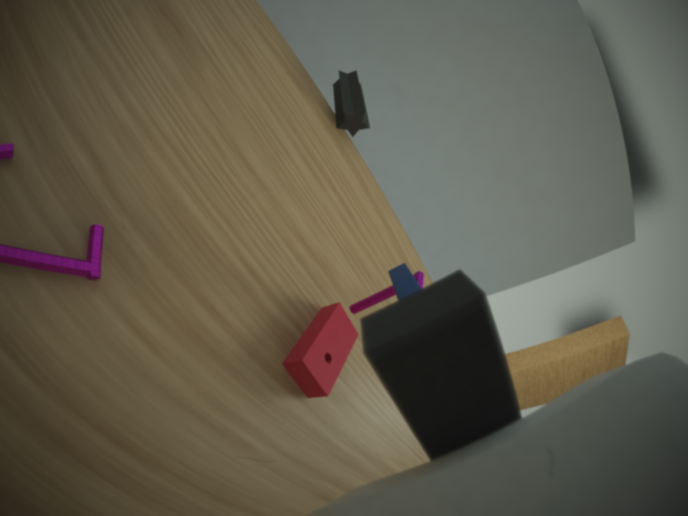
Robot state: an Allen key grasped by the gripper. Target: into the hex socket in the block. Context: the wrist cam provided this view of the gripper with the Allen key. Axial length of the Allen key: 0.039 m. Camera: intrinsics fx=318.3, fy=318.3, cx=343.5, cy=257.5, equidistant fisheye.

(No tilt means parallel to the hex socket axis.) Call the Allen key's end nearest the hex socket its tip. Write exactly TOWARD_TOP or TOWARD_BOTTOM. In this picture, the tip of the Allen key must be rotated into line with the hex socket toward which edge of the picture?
TOWARD_TOP
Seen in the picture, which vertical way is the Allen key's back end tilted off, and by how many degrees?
Up, 8°
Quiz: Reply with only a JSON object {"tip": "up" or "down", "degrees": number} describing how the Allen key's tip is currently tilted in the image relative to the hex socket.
{"tip": "down", "degrees": 8}
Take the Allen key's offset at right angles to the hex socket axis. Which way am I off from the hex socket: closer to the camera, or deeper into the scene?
Deeper into the scene.
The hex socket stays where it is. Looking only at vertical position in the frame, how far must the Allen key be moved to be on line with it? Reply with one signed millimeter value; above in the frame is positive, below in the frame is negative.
-18.8 mm
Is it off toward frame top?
Yes
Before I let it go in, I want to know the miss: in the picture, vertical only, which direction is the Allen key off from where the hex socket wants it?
Up
